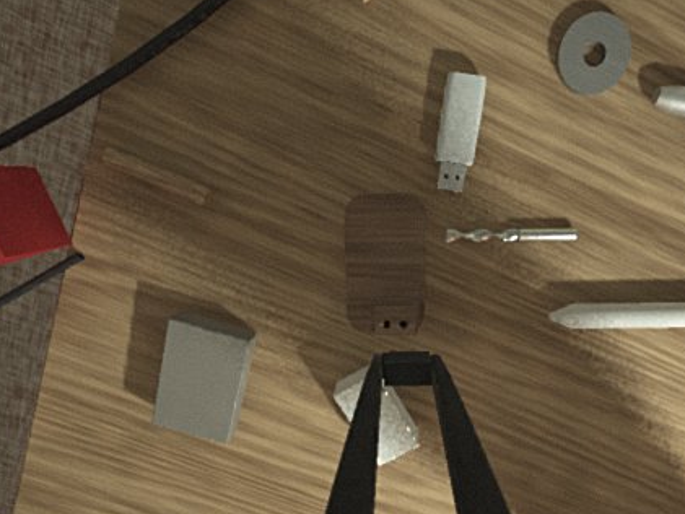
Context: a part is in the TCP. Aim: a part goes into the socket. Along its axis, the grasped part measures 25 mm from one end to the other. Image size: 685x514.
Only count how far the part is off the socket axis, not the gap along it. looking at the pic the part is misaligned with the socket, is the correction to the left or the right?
to the left
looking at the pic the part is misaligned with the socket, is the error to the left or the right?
to the right
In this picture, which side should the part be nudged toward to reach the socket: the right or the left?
It should be nudged toward the left.
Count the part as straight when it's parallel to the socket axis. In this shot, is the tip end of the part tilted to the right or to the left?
It's tilted to the left.
